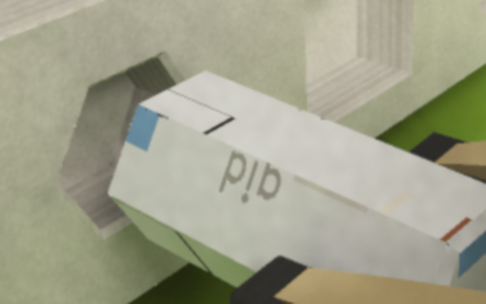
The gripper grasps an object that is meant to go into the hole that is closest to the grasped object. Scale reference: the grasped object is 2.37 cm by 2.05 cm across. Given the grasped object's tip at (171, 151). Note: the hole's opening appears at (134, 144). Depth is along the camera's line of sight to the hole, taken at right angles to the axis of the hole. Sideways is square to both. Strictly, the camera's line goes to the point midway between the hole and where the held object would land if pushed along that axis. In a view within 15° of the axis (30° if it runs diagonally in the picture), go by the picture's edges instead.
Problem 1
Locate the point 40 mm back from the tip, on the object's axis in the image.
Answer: (407, 263)
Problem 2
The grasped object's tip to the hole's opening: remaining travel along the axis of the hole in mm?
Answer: 8.4 mm
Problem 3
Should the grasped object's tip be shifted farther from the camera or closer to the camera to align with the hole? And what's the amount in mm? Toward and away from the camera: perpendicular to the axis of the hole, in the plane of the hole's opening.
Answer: farther, 2.0 mm
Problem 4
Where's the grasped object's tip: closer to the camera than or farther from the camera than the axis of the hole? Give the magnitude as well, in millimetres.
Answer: closer, 2.0 mm
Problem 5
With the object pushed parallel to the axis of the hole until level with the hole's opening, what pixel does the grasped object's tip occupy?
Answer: (128, 133)
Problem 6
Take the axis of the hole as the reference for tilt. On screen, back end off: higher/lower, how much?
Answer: Lower, 2°
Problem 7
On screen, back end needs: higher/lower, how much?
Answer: Higher, 2°
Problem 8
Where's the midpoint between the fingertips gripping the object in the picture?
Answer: (344, 241)
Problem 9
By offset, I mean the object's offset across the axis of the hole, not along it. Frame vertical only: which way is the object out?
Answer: Toward the top
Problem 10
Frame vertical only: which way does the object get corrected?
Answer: Toward the bottom
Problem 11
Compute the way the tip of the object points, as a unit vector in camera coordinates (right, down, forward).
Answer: [-0.80, -0.21, 0.55]
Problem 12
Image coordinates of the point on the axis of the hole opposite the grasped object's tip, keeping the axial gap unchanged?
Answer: (176, 162)
